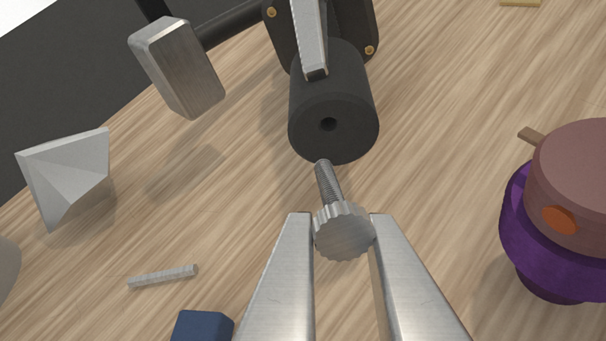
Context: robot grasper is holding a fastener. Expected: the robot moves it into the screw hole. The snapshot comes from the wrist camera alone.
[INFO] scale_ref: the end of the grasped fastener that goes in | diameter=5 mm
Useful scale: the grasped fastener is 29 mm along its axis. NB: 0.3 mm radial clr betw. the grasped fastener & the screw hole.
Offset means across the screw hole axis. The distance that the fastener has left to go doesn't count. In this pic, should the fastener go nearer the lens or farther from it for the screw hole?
Farther

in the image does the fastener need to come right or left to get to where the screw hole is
right

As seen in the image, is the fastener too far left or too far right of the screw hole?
Too far left

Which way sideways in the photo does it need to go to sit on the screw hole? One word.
right

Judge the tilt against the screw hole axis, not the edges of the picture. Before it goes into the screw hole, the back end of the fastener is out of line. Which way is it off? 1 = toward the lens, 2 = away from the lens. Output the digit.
1

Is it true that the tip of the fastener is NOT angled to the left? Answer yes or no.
no

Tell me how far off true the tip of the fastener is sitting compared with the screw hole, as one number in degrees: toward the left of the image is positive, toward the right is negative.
7°
